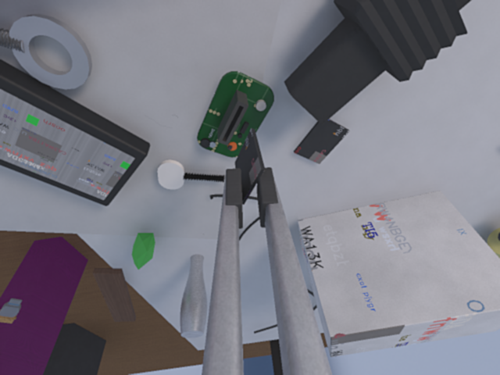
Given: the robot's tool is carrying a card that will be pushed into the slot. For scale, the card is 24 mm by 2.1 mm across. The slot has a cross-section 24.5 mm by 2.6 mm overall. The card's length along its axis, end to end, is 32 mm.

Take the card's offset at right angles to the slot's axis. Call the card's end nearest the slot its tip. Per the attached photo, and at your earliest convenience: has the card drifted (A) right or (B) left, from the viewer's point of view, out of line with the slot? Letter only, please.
A

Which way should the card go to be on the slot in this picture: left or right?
left

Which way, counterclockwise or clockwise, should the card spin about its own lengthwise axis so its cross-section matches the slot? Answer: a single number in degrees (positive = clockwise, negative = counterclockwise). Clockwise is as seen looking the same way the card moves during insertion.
4

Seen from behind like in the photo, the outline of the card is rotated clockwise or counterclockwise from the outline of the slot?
counterclockwise

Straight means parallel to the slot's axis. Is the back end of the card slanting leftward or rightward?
It slants rightward.

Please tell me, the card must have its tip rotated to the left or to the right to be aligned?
To the right.

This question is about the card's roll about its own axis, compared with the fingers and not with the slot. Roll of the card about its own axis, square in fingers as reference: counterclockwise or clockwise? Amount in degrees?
Clockwise, 23°

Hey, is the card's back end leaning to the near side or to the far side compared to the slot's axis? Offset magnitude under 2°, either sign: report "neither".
neither

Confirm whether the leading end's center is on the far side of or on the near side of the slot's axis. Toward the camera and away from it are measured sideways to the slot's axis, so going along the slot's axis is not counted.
Far side

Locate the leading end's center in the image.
[244, 146]

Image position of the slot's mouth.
[232, 124]

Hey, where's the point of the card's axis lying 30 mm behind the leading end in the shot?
[251, 184]

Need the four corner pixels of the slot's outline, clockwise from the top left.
[239, 105], [243, 107], [225, 141], [221, 140]

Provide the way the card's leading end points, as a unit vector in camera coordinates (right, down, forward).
[-0.13, -0.71, 0.69]

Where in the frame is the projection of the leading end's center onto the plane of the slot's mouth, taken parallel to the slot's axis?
[242, 132]

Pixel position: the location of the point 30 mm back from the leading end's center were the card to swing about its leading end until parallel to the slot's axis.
[249, 184]
